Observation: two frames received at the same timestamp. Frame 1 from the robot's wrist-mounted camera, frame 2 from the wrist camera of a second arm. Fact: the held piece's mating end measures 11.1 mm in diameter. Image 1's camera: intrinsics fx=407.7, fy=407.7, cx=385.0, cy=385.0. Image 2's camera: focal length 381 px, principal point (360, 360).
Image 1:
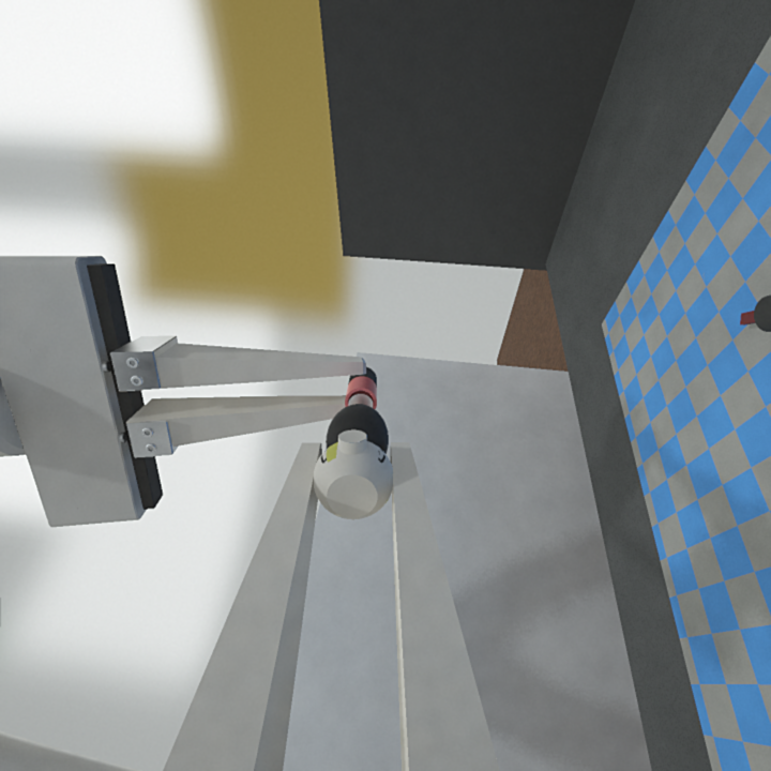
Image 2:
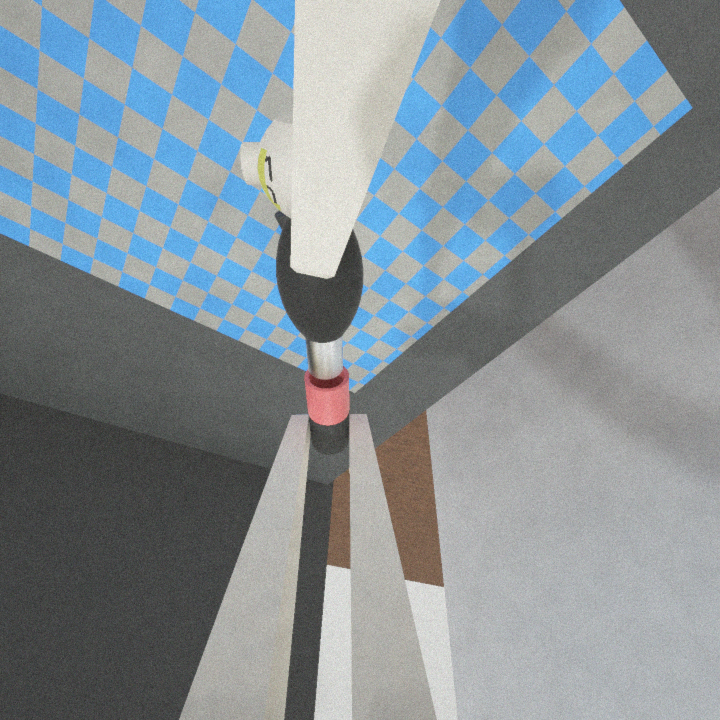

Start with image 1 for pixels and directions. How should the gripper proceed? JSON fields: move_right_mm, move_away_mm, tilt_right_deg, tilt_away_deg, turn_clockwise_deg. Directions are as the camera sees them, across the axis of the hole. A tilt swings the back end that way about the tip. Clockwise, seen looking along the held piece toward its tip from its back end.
{"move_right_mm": 0.0, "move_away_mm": 0.2, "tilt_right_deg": 0, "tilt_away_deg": 0, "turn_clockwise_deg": 0}
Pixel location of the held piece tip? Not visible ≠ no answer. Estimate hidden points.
(360, 405)
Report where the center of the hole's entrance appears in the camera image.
(360, 403)
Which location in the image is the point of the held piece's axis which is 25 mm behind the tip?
(358, 430)
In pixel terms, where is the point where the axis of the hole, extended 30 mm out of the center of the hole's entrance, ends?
(358, 432)
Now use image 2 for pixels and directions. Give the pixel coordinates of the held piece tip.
(325, 368)
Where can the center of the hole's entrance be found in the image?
(326, 375)
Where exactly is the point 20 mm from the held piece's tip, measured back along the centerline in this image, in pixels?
(322, 316)
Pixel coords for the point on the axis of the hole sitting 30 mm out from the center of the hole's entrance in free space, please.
(322, 295)
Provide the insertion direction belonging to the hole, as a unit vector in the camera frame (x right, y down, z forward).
[-0.01, 0.76, 0.65]
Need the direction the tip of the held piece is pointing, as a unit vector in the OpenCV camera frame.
[-0.01, 0.76, 0.64]
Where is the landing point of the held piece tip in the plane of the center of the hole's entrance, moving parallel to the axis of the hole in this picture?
(326, 375)
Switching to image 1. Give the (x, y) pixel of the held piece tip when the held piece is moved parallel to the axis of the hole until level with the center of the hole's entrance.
(360, 402)
